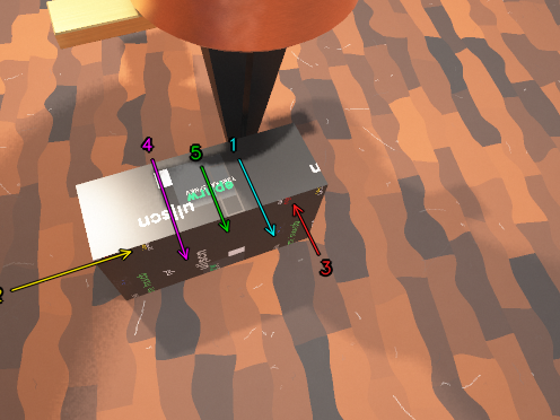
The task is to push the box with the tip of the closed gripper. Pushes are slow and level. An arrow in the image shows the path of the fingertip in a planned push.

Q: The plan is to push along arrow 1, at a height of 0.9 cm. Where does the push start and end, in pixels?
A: From [239, 159] to [273, 235]

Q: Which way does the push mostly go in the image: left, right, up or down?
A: down

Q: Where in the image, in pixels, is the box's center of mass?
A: [206, 215]

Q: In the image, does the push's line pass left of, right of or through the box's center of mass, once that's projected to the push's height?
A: Right of it

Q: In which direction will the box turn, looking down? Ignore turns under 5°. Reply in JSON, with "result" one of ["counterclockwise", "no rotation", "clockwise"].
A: {"result": "clockwise"}
